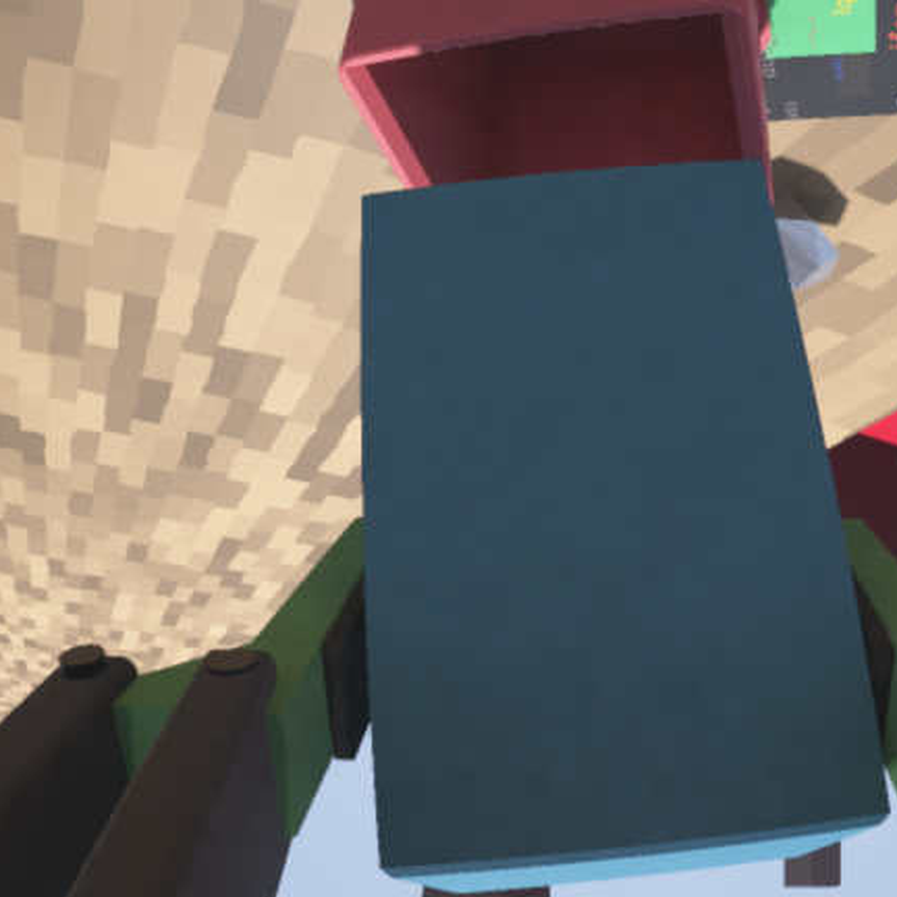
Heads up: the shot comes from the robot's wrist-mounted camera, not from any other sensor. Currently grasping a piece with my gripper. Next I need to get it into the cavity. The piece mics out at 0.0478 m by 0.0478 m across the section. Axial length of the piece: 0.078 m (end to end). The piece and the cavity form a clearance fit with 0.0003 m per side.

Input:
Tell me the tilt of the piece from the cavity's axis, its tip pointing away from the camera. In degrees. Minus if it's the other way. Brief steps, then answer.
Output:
If it were straight, the piece would be seen about 57° from end-on
It's seen about 56° from end-on
Its back end leans 57 - 56 = 1° closer to the camera, so its tip points farther from the camera
So: 1
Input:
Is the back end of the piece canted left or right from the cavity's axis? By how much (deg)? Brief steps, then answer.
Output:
Tip at x=567, y=279
50 mm back along its center line: x=606, y=630
If it were straight, that would be at x=551, y=635
The difference has a component of 54.6 px right
At about 8.39 px/mm, that's 54.6 / 8.39 = 6.5 mm
Its back end leans asin(6.5 / 50) = 7° that way, so its tip points left
So: Right, 7°
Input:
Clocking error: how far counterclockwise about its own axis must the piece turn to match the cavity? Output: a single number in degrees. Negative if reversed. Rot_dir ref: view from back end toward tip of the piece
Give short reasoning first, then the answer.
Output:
Across its tip, its midline runs from x=401, y=297 to x=732, y=265
Matched to the cavity, that would run from x=410, y=314 to x=732, y=247
So it's rolled about 11° clockwise
So: 11
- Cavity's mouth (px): x=575, y=158
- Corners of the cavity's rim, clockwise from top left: x=362, y=74, x=721, y=23, x=753, y=237, x=469, y=263
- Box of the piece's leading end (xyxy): [370, 158, 751, 377]
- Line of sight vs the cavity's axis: 50°
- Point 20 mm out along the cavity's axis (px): x=570, y=268
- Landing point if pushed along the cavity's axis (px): x=573, y=158
